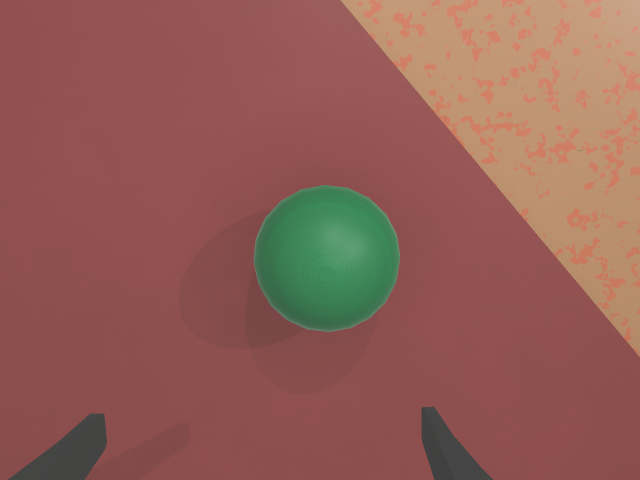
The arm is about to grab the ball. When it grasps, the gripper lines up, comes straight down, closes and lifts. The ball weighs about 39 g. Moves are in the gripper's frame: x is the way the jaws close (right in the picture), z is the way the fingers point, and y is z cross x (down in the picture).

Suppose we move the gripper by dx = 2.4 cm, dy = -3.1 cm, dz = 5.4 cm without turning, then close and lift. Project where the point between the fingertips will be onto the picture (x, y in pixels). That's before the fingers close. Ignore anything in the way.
(349, 256)

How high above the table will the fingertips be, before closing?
2.9 cm

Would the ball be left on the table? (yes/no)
no
